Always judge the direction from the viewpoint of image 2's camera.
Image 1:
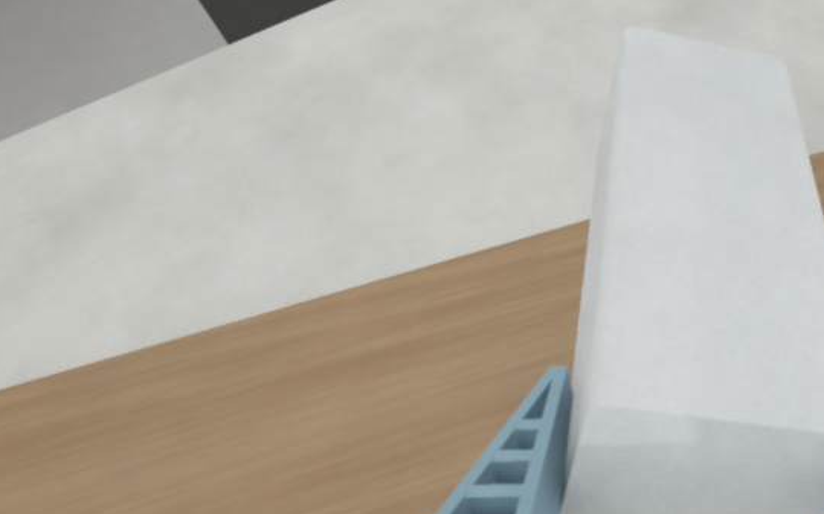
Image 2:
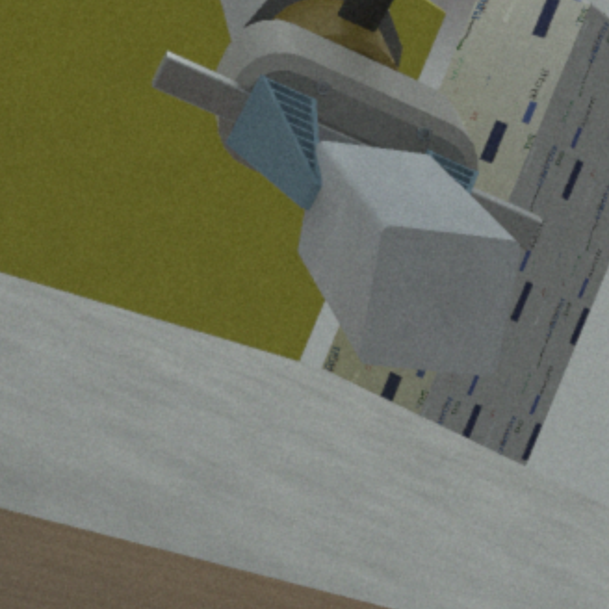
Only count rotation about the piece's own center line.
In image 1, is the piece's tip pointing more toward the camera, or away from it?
Away
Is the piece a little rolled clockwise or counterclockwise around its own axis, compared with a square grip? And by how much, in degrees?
Counterclockwise, 16°
